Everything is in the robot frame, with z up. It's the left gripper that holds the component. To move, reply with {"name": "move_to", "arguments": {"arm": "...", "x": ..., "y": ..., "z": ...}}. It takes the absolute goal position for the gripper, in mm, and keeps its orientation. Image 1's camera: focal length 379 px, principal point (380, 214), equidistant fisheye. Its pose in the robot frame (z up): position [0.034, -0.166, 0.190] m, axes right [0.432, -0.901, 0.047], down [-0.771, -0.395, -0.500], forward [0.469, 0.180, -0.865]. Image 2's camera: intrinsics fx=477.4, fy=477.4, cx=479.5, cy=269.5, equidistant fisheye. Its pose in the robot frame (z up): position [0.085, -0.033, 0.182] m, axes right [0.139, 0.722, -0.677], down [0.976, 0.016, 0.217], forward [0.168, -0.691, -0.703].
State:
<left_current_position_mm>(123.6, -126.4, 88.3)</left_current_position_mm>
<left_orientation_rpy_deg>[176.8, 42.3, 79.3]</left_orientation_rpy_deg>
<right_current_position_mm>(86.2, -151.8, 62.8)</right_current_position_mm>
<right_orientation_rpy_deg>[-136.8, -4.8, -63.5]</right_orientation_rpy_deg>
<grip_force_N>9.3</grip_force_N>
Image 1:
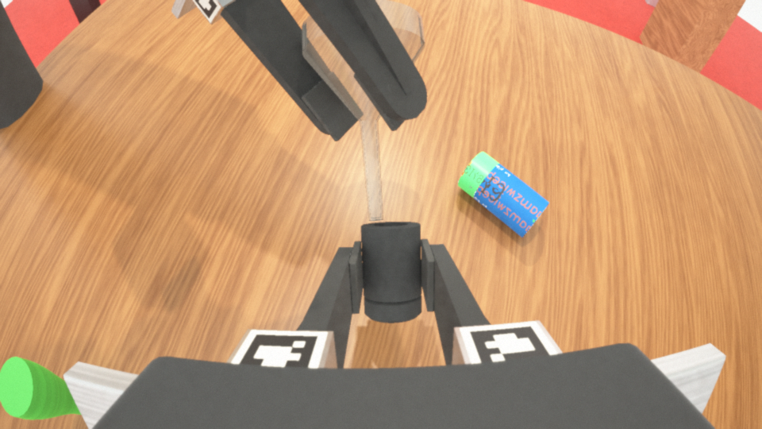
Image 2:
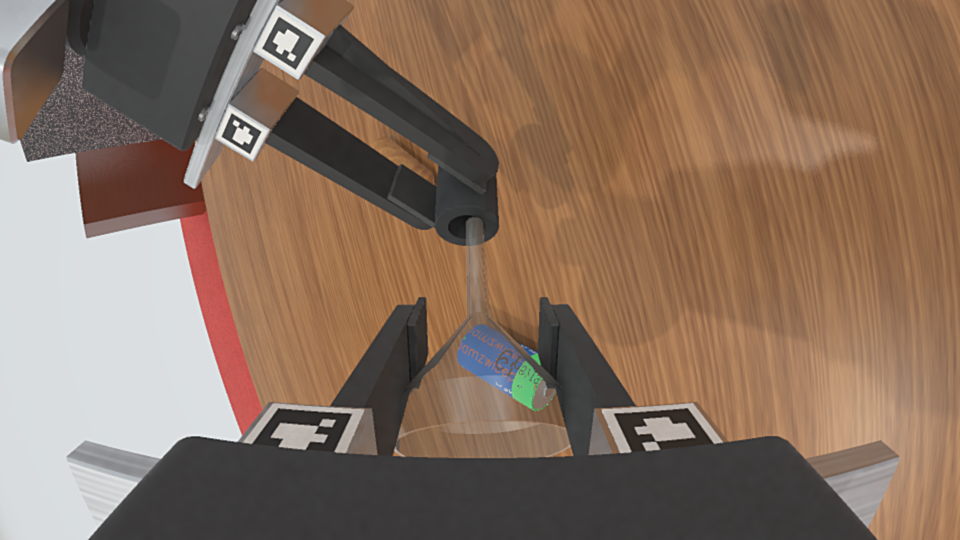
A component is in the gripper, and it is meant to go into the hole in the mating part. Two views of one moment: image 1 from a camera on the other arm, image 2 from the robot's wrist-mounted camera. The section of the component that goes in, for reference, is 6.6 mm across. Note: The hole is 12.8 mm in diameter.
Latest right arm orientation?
[-136.8, -4.8, -63.5]
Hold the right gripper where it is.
{"name": "move_to", "arguments": {"arm": "right", "x": 86.2, "y": -151.8, "z": 62.8}}
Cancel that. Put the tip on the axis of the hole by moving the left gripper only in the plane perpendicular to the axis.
{"name": "move_to", "arguments": {"arm": "left", "x": 126.4, "y": -130.8, "z": 88.0}}
